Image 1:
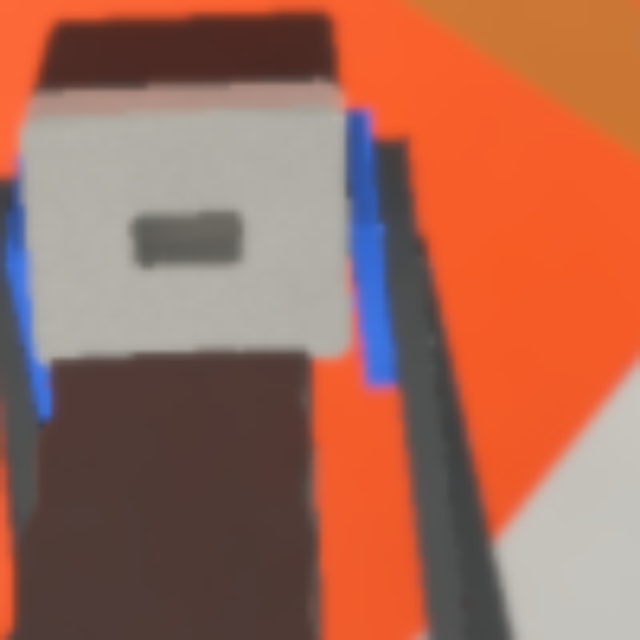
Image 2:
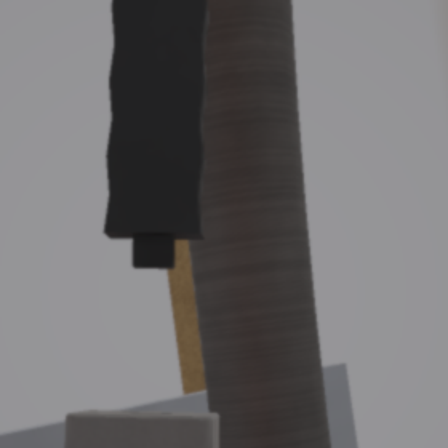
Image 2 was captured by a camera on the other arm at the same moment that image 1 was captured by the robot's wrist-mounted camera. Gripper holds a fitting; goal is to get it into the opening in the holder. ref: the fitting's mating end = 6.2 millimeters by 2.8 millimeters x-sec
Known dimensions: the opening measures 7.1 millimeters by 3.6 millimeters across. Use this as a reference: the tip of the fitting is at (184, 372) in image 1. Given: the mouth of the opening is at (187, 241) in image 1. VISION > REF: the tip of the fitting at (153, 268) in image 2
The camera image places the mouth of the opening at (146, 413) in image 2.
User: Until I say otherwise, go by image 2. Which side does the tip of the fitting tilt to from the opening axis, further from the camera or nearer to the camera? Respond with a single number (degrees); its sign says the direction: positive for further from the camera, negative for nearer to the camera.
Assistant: 0

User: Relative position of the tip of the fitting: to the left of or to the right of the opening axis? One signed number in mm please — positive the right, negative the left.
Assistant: 0.4

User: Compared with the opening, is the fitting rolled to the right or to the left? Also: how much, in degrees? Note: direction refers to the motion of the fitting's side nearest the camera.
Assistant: 0 degrees
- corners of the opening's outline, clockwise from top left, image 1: (131, 217), (241, 212), (243, 265), (134, 269)
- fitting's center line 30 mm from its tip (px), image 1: (167, 624)
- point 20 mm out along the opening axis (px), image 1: (178, 361)
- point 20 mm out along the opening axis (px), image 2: (150, 278)
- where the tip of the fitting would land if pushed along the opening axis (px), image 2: (149, 413)
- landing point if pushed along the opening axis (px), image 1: (194, 240)
